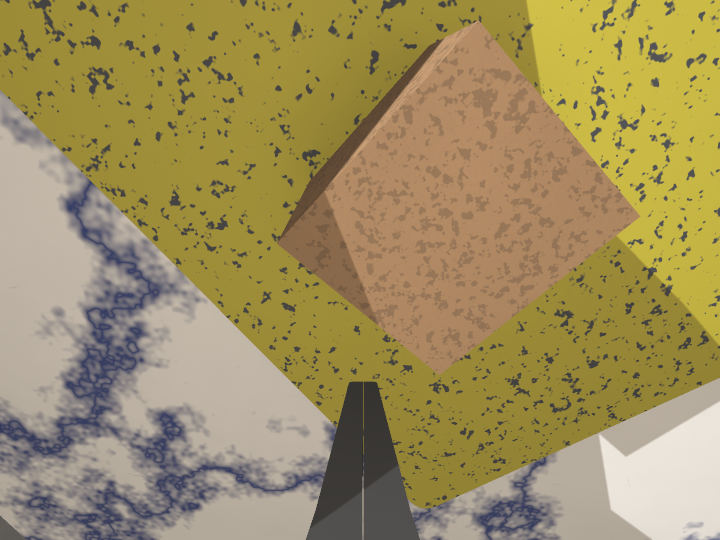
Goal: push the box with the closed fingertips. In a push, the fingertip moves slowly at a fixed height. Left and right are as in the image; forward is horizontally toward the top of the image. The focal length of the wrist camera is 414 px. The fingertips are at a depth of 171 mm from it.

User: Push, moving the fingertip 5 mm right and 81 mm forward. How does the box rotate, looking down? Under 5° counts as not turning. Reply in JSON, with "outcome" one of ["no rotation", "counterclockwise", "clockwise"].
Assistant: {"outcome": "clockwise"}

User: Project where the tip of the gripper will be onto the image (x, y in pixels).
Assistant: [379, 199]

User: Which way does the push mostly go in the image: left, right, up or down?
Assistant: up

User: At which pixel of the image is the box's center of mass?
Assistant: [433, 194]
